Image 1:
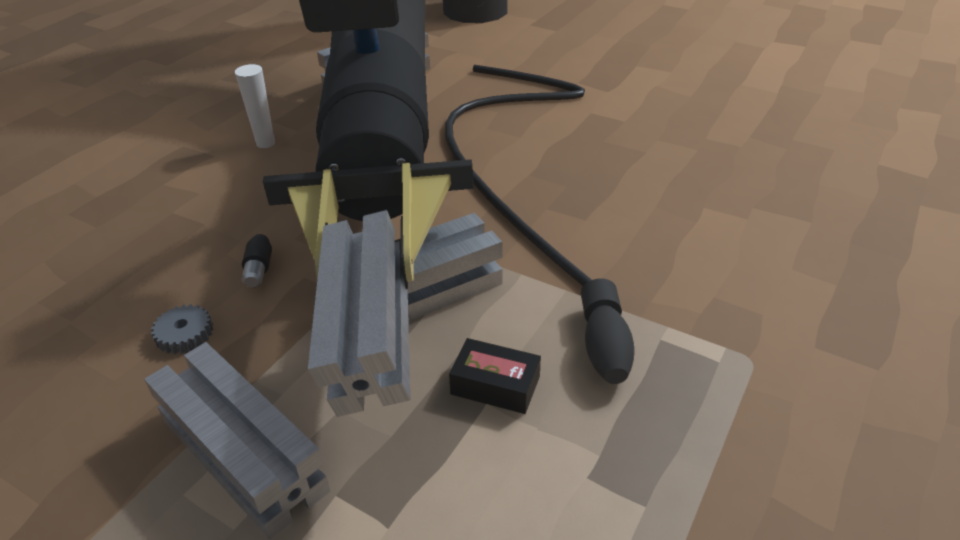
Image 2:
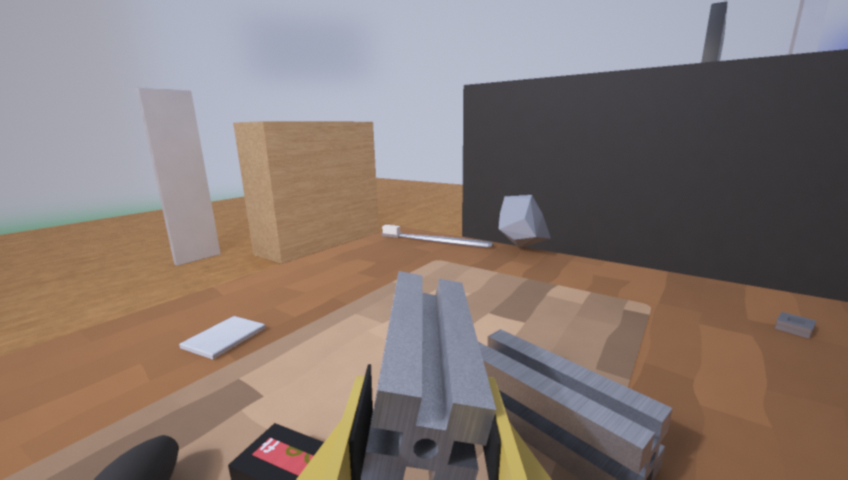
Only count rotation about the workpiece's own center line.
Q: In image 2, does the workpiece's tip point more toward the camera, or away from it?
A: Away
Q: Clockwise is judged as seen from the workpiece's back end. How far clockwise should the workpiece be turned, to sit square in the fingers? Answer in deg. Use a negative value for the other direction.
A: -11
